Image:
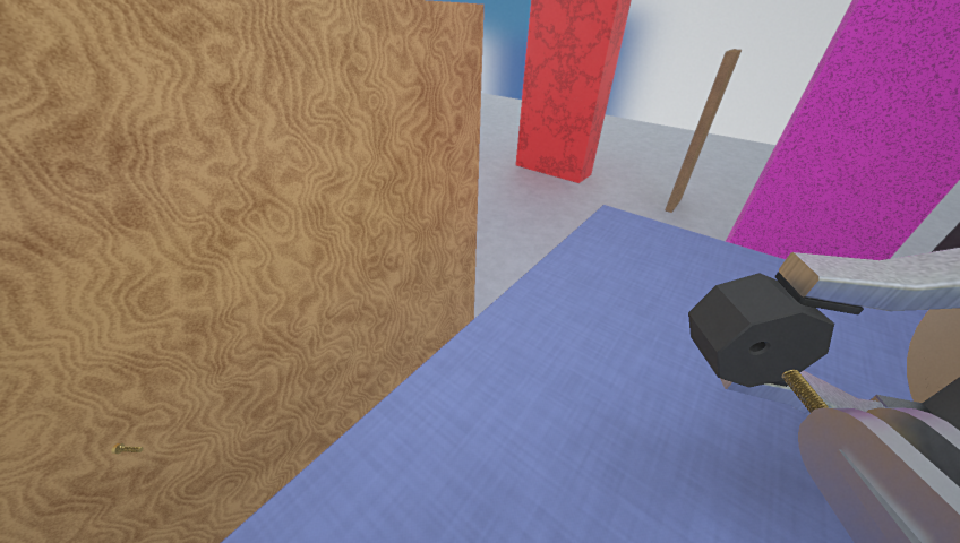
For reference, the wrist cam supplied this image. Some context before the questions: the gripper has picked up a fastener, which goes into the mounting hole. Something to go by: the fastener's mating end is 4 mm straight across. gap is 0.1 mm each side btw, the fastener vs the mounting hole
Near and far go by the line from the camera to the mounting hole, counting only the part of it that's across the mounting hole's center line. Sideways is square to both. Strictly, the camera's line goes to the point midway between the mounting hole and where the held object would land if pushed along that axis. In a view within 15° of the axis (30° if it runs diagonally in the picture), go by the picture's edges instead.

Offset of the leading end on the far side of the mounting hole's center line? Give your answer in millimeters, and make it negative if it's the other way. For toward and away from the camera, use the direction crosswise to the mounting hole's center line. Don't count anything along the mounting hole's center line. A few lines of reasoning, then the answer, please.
Leading end at (789, 373), mounting hole at (759, 348)
Gap along the axis ≈ 10.9 mm
Pushed straight in, it lands at (761, 342)
Its miss has a component of 4.4 px nearer to the camera
Scale that way ≈ 2.22 px/mm
Offset = 4.4 / 2.22 = 2.0 mm
Answer: -2.0

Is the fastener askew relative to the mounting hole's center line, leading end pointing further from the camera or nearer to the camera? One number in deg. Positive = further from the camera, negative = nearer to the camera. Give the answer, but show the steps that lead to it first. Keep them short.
If it were straight, the fastener would be seen about 62° from end-on
It's seen about 64° from end-on
Its tail end leans 64 - 62 = 2° further from the camera, so its leading end points nearer to the camera
Answer: -2

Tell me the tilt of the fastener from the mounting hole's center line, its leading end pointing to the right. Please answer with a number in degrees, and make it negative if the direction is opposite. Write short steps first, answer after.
Leading end at (789, 373)
10 mm back along its center line: (819, 409)
If it were straight, that would be at (820, 408)
The difference has a component of 2.0 px to the left
At about 5.0 px/mm, that's 2.0 / 5.0 = 0.4 mm
Its tail end leans asin(0.4 / 10) = 2° that way, so its leading end points to the right
Answer: 2

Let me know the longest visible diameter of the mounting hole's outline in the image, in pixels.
17 px

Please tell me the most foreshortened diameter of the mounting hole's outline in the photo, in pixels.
9 px

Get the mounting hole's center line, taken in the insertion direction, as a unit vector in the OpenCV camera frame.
[0.00, -0.57, 0.82]

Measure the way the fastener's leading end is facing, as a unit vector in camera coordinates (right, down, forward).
[0.00, -0.62, 0.79]
